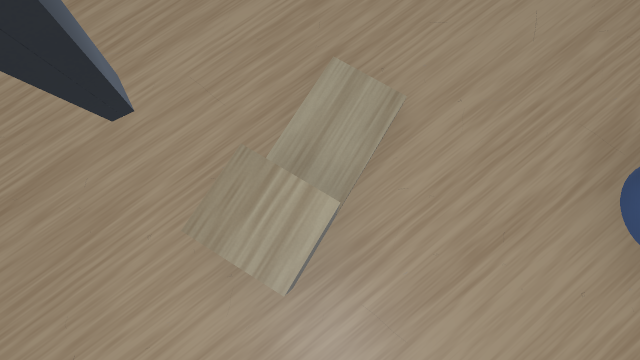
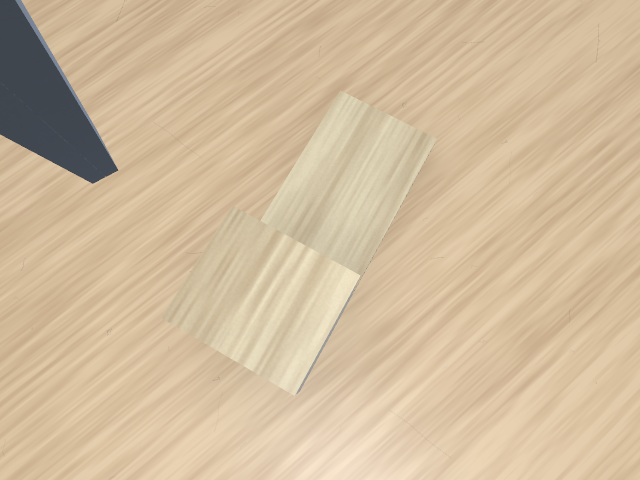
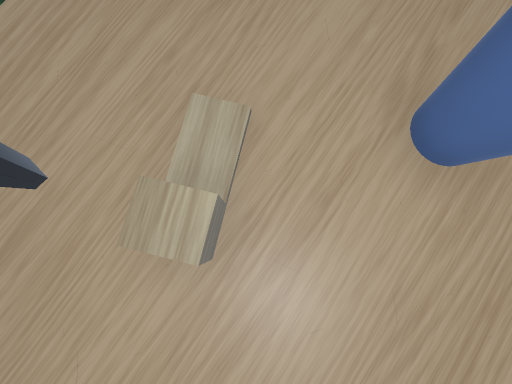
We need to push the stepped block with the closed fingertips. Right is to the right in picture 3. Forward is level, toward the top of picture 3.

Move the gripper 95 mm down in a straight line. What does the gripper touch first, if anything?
Nothing
